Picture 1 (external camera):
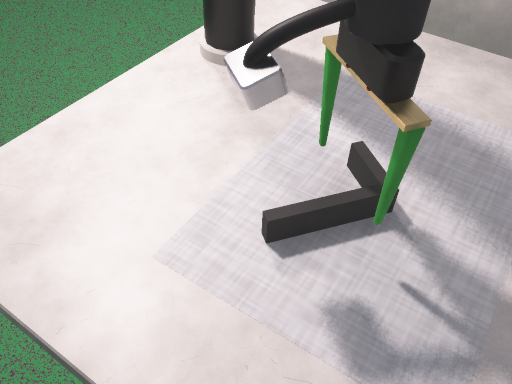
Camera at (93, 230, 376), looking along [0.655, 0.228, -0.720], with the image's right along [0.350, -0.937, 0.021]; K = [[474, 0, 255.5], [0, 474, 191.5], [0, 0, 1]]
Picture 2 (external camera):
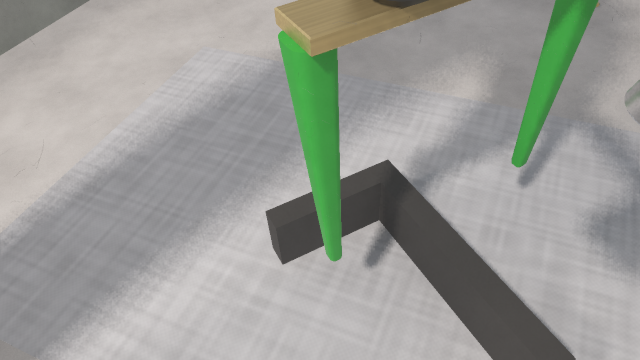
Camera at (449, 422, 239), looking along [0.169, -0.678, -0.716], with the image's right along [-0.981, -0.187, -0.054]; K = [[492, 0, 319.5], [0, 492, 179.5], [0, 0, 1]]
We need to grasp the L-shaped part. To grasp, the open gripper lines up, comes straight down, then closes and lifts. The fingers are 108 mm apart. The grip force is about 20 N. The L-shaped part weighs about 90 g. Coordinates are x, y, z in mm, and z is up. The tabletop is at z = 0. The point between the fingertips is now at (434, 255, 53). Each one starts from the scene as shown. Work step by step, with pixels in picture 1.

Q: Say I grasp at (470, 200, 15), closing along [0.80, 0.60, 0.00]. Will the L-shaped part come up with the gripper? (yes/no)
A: Open fingertips: (377, 164) and (426, 236)
Their height above the table: 15 mm
Way in: clear.
Between the pads: nothing. They close 6 mm to the side of it.
Answer: no

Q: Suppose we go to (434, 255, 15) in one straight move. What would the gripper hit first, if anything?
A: Path of the gripper's tip: (347, 180) to (341, 206)
Height above the table: 53 mm to 15 mm
Nothing is in the way.
Answer: Nothing

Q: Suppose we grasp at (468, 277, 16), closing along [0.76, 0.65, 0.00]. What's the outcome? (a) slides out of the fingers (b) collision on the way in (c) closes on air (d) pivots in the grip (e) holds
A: Open fingertips: (309, 148) and (353, 215)
Their height above the table: 16 mm
Way in: clear.
The fingers overlap it by 18 mm from their tips.
Width at the pads: 14 mm
Once gripped, the pads press on it head-on.
Weight: about 90 g
Center of mass: (343, 198), 13 mm horizontally from the middle of where it's gripped
The pads can hold that.
Answer: e

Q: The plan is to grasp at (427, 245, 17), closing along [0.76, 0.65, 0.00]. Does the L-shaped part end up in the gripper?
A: Open fingertips: (326, 177) and (377, 253)
Their height above the table: 17 mm
Way in: clear.
The fingers overlap it by 17 mm from their tips.
Width at the pads: 14 mm
Once gripped, the pads press on it head-on.
Weight: about 90 g
Center of mass: (343, 198), 13 mm horizontally from the middle of where it's gripped
The pads can hold that.
Answer: Yes.

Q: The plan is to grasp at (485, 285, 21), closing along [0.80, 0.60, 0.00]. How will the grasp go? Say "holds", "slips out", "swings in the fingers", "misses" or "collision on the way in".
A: Open fingertips: (309, 134) and (346, 199)
Their height above the table: 21 mm
Way in: a finger hits the L-shaped part at (352, 192).
Answer: collision on the way in
